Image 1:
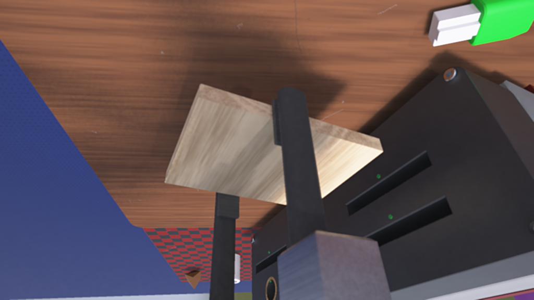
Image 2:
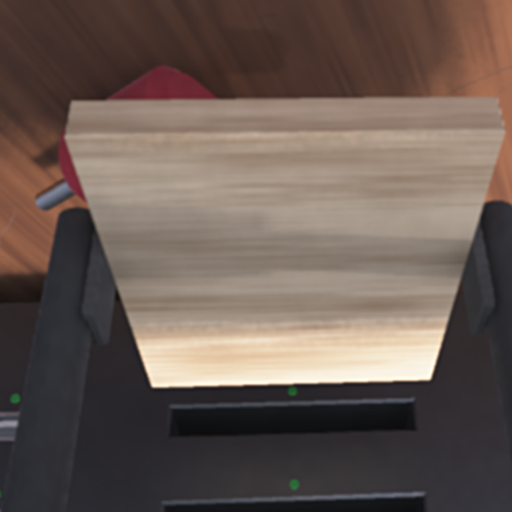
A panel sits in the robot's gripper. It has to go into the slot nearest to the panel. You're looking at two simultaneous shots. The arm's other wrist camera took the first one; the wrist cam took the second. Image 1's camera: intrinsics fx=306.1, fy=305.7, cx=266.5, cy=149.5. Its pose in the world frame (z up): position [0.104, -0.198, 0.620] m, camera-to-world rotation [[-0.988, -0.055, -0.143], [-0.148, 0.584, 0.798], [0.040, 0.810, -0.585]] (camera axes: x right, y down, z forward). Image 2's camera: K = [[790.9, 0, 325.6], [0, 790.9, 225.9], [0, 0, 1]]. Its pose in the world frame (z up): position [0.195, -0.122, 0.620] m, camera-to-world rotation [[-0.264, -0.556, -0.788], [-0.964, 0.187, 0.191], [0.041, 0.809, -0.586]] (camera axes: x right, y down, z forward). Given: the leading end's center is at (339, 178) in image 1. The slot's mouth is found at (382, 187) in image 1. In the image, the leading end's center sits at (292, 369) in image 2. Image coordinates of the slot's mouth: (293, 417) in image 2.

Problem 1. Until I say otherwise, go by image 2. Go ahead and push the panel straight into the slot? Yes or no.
Yes. It's lined up and straight, so slide it straight in.
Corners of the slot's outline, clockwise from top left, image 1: (345, 204), (425, 151), (430, 164), (348, 216)
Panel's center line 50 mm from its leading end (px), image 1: (242, 155)
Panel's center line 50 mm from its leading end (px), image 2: (289, 231)
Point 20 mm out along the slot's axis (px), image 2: (292, 382)
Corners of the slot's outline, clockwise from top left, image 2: (171, 407), (412, 400), (416, 428), (168, 435)
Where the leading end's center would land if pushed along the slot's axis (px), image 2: (292, 418)
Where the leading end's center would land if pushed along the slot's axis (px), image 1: (382, 188)
